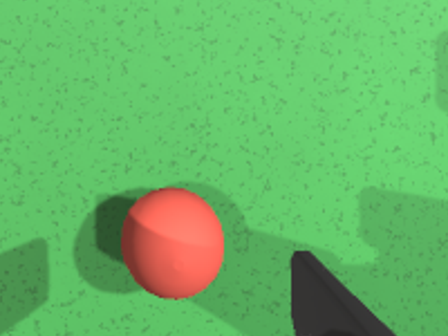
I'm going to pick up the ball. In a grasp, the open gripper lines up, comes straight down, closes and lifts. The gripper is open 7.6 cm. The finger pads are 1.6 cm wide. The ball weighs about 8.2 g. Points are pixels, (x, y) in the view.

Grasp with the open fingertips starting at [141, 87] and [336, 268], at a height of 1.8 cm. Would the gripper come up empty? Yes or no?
Yes
